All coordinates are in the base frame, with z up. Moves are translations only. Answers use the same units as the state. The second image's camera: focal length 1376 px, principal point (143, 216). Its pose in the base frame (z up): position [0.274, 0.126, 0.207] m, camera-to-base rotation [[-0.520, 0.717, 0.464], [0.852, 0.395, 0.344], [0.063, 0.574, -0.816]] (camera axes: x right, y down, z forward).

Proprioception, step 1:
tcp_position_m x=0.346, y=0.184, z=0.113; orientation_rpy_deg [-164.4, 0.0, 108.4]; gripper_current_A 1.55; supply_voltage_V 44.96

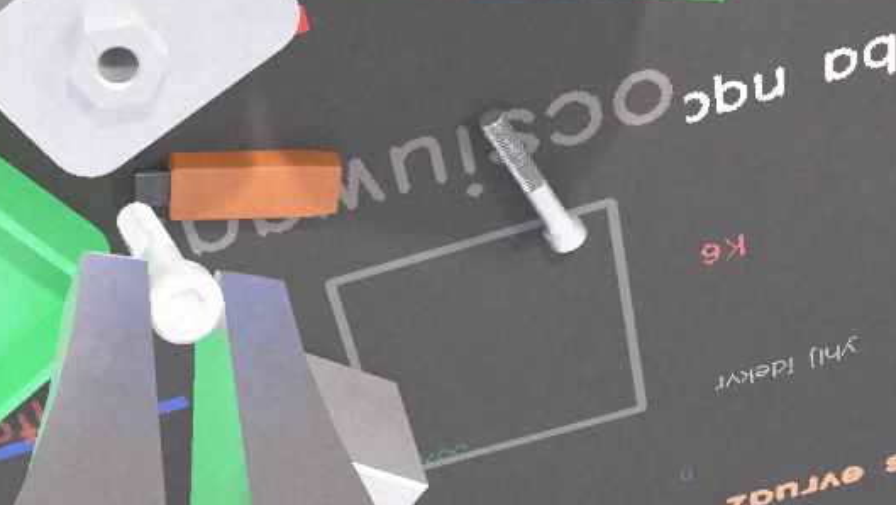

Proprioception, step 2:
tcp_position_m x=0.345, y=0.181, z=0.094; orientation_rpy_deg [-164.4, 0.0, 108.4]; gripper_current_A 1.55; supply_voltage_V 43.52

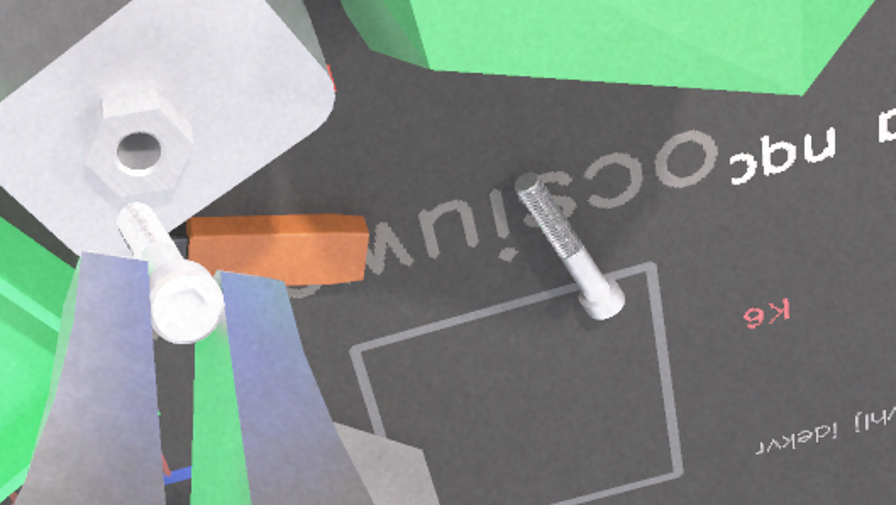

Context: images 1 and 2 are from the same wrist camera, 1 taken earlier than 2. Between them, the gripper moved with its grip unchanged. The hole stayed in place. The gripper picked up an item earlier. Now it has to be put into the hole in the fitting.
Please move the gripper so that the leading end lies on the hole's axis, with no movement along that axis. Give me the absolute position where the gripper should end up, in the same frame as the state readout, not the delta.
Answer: x=0.341, y=0.180, z=0.094

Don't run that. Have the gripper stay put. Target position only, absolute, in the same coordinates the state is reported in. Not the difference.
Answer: x=0.345, y=0.181, z=0.094

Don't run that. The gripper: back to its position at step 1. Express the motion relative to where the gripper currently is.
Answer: x=0.001, y=0.003, z=0.019
